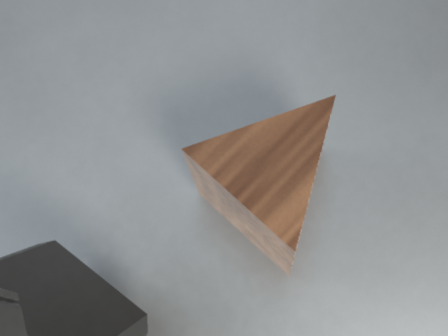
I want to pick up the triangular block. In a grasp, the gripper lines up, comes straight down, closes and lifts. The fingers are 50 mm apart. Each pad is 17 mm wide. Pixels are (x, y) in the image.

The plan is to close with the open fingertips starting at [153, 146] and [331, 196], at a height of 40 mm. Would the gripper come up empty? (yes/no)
no
